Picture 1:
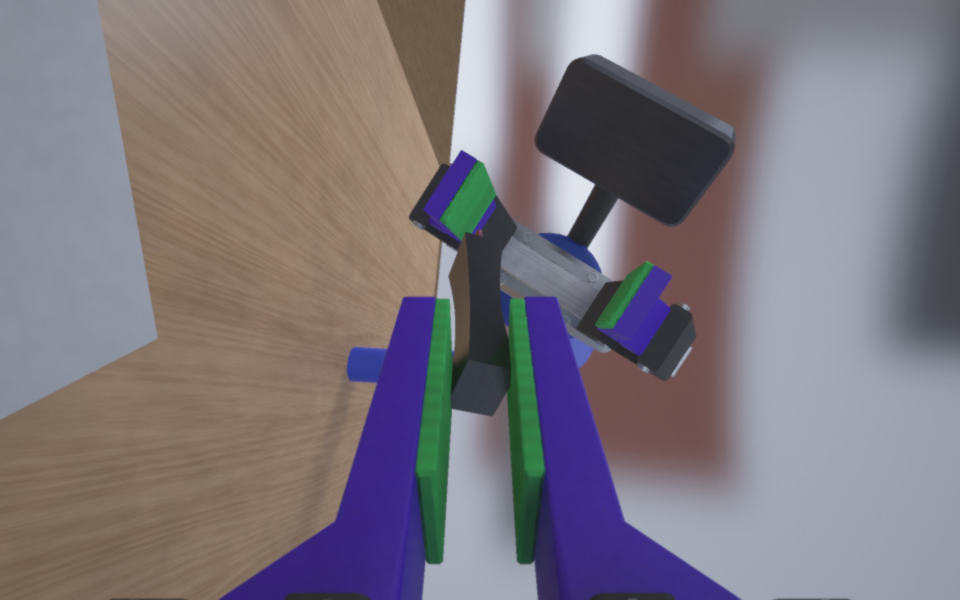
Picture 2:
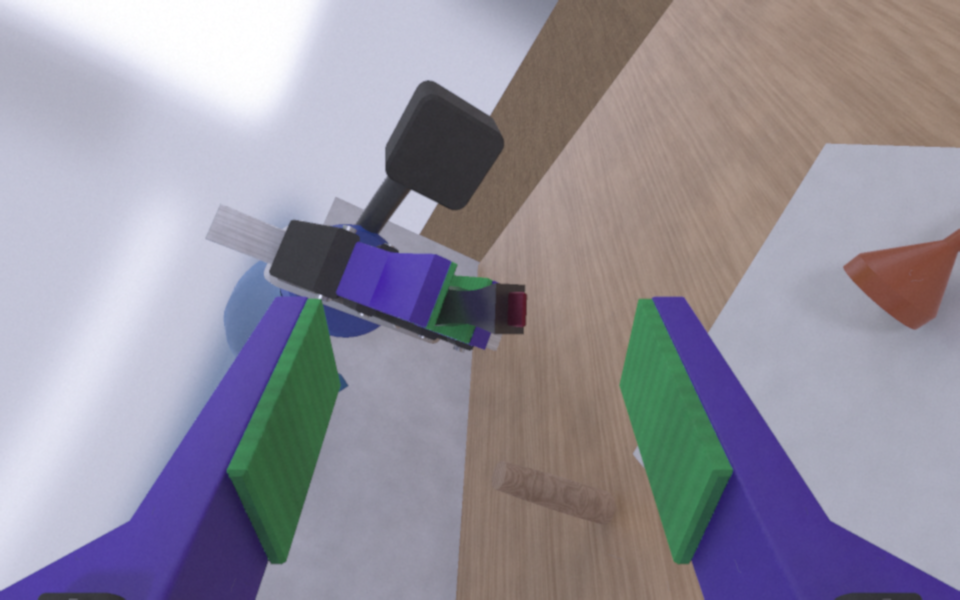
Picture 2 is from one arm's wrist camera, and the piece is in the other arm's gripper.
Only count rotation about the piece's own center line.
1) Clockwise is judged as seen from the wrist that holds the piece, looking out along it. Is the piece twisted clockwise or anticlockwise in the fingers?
Clockwise
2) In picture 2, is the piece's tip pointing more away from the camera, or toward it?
Toward
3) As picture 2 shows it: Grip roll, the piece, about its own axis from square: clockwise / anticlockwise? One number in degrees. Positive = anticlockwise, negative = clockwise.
+19
